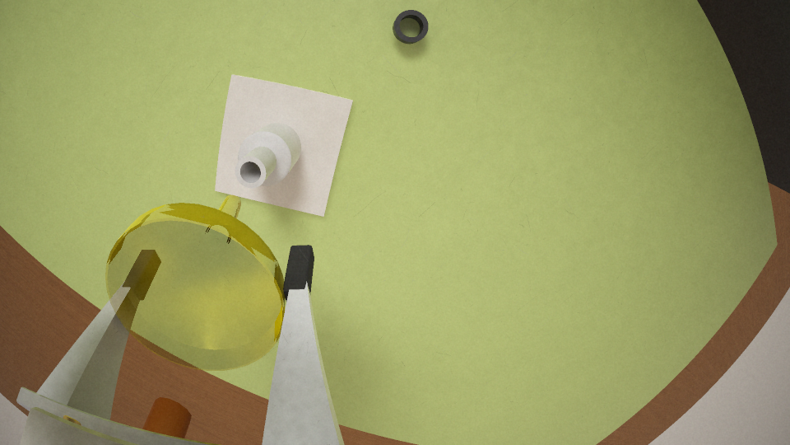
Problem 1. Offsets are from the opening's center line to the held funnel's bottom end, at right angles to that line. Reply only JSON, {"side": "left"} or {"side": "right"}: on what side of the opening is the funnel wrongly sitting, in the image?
{"side": "left"}
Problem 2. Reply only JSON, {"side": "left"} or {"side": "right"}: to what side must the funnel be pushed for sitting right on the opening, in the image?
{"side": "right"}
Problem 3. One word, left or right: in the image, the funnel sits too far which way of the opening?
left
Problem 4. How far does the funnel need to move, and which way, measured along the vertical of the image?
7.5 mm toward the top
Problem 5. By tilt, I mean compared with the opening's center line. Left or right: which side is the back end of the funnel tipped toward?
Right
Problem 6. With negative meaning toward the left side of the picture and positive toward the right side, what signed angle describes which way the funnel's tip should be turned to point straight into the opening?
+9°
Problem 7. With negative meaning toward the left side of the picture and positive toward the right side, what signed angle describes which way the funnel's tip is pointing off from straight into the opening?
-9°
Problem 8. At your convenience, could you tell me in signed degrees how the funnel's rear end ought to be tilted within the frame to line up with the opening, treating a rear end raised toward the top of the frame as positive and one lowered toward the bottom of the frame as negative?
+2°
